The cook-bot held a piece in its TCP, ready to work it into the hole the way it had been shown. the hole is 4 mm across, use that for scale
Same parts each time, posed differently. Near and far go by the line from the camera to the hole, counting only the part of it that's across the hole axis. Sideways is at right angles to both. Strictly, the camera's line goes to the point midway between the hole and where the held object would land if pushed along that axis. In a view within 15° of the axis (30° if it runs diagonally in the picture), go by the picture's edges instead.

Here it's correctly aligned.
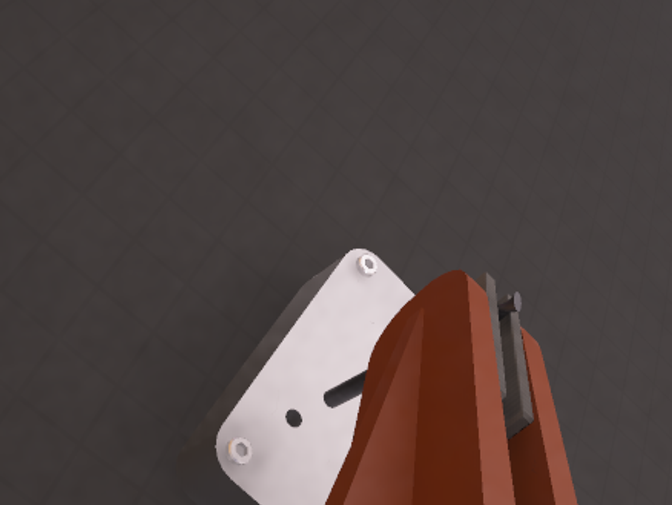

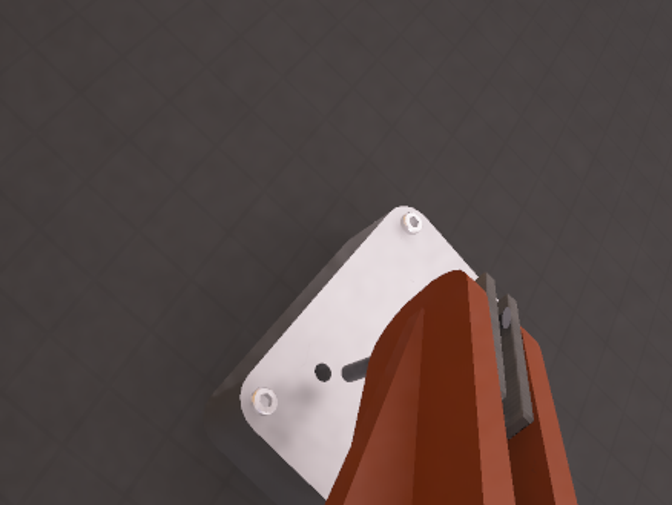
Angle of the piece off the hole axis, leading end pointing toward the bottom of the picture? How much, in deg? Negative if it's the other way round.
-3
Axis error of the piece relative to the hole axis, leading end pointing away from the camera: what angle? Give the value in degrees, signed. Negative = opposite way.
6
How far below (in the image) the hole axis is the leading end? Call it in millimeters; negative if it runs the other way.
2.4
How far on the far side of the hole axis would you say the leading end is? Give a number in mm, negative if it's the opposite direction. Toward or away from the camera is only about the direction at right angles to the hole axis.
1.0
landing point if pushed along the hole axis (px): [331, 381]
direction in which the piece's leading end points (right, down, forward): [-0.57, 0.25, 0.79]
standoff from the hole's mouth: 6.3 mm

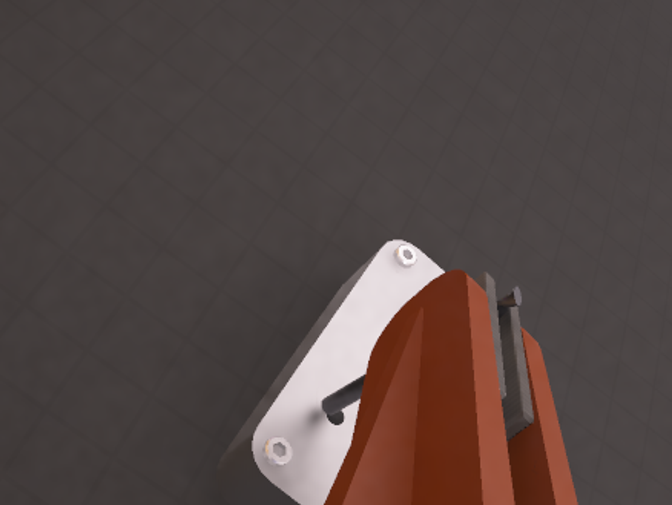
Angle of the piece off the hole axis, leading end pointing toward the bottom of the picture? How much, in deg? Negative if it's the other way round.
-5
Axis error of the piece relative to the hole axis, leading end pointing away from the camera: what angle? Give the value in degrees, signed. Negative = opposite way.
-5
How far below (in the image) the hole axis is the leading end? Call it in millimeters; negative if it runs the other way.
-2.2
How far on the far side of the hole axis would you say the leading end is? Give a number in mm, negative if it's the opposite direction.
-1.6
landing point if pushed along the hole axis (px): [323, 410]
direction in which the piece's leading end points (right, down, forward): [-0.67, 0.43, 0.61]
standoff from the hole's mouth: 2.0 mm

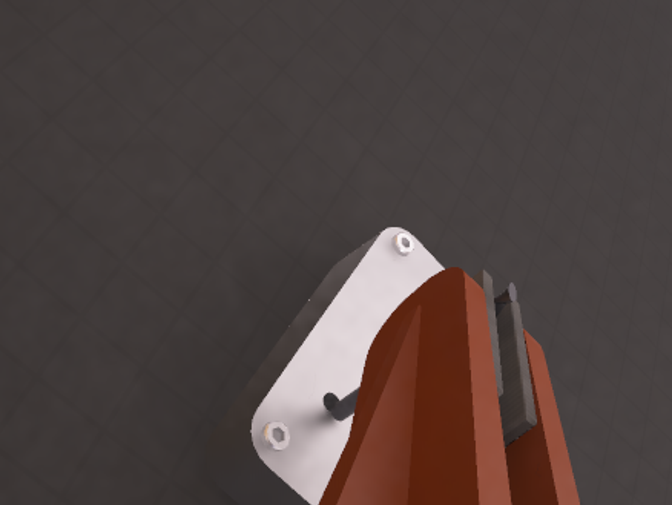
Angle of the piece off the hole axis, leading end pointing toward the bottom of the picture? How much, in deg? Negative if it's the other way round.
6
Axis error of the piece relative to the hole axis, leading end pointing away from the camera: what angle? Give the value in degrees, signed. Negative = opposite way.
0
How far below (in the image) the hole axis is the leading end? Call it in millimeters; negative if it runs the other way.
2.4
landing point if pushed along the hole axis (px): [336, 413]
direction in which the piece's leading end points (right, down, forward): [-0.62, 0.46, 0.64]
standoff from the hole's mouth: 0.5 mm

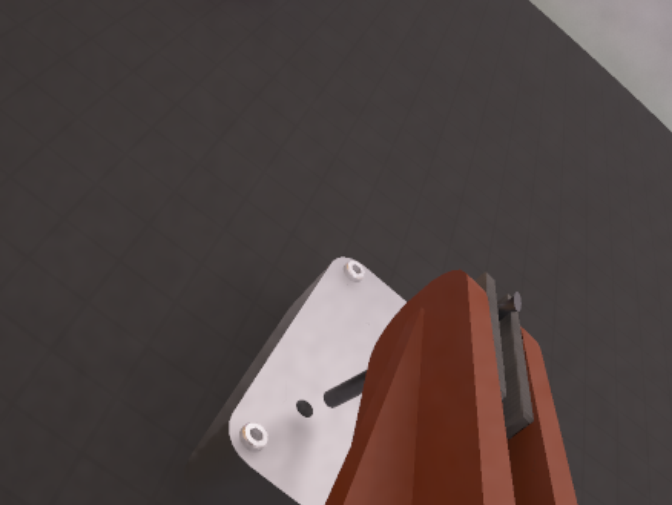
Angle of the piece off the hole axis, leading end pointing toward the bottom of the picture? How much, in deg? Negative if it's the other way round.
-9
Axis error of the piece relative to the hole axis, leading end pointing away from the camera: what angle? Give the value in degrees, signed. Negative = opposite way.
10
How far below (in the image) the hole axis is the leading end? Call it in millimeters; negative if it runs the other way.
2.0
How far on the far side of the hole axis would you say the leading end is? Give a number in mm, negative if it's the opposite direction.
1.7
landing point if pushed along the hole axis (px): [316, 412]
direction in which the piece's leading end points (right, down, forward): [-0.66, 0.39, 0.64]
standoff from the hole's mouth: 4.9 mm

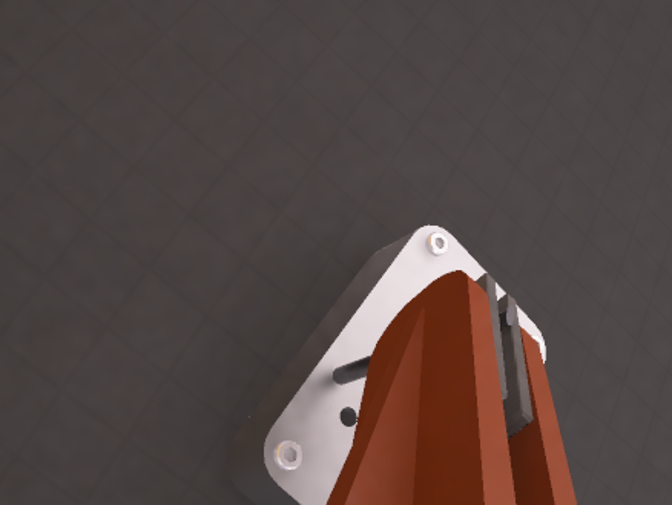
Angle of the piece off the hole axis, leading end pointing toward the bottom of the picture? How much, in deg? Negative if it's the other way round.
0
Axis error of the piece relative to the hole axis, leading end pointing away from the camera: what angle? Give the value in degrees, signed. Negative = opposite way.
-1
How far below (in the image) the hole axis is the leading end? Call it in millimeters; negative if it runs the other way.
-8.1
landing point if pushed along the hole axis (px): [339, 376]
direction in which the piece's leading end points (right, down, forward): [-0.61, 0.26, 0.75]
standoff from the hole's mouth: 0.2 mm
